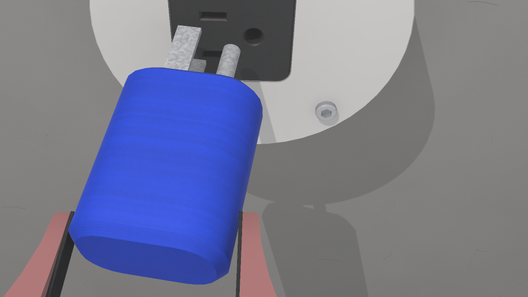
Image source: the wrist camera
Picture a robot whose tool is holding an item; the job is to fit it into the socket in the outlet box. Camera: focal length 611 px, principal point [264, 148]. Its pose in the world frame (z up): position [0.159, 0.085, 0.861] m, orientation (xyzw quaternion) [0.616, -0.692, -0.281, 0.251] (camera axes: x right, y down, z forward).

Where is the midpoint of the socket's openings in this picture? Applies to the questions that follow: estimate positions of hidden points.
[232, 36]
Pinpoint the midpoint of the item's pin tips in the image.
[211, 46]
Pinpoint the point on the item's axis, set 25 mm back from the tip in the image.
[189, 119]
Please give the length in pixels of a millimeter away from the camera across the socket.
3.0
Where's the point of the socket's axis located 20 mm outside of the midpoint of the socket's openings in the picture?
[229, 80]
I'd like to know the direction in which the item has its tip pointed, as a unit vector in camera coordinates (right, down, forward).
[0.17, -0.82, 0.54]
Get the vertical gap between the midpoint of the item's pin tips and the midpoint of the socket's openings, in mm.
5
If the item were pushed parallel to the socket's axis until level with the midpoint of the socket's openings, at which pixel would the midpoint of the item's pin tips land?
[212, 35]
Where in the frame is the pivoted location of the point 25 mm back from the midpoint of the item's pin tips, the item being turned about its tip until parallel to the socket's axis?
[204, 105]
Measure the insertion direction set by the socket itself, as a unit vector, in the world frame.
[0.00, 0.00, -1.00]
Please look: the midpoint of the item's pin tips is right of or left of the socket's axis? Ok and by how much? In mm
6 mm left
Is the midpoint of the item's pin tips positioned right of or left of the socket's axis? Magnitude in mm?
6 mm left
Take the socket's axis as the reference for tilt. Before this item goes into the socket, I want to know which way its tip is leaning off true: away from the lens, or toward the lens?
Toward the lens
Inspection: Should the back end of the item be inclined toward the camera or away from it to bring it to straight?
The back end should be inclined 13° toward the camera.
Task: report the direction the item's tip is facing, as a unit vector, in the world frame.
[0.19, -0.20, -0.96]
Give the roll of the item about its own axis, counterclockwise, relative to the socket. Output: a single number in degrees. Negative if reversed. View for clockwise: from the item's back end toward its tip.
+2
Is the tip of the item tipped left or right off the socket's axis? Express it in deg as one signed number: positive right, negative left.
+8
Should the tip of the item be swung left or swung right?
It should be swung left.
